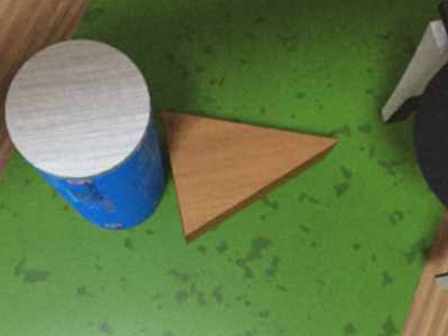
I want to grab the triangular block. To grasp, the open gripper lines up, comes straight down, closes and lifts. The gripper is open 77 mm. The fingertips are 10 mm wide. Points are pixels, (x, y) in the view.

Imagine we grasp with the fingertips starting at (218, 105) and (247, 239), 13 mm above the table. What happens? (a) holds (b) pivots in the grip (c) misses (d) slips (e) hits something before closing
a
